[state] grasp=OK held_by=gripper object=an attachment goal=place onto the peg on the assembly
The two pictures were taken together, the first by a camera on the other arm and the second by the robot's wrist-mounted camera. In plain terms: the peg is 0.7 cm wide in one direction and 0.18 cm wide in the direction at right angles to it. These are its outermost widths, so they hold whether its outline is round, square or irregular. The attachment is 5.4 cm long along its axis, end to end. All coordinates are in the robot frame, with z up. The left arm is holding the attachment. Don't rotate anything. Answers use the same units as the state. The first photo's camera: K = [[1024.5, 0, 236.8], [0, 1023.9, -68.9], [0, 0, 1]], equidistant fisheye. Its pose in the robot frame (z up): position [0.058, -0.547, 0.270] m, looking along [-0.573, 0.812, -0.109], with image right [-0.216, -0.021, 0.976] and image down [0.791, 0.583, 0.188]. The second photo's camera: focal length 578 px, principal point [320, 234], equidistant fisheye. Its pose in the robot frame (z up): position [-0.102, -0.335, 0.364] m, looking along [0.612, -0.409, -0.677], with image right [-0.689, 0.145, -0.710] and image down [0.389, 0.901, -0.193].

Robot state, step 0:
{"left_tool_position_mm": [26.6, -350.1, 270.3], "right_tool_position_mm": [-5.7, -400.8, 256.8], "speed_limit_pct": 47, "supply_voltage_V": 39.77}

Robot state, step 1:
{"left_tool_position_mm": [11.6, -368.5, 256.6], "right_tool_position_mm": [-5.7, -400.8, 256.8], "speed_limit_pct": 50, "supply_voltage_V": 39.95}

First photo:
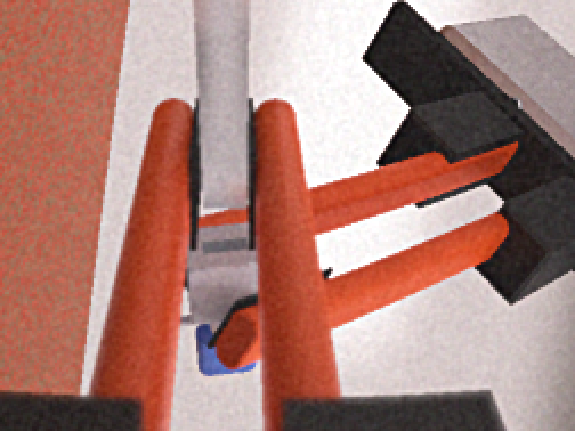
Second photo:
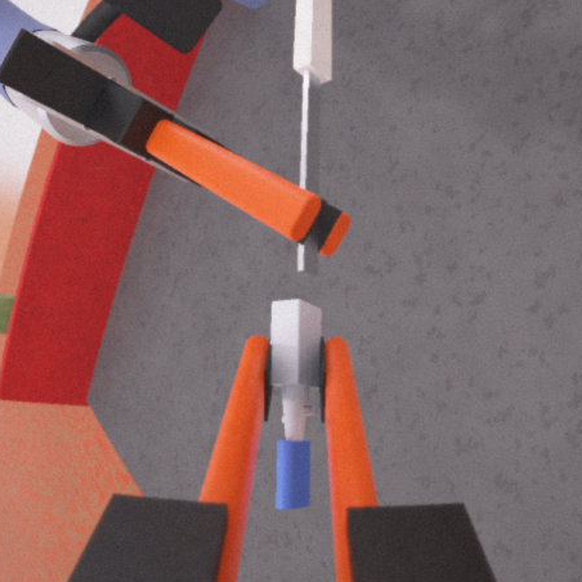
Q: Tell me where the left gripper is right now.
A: [11.6, -368.5, 256.6]
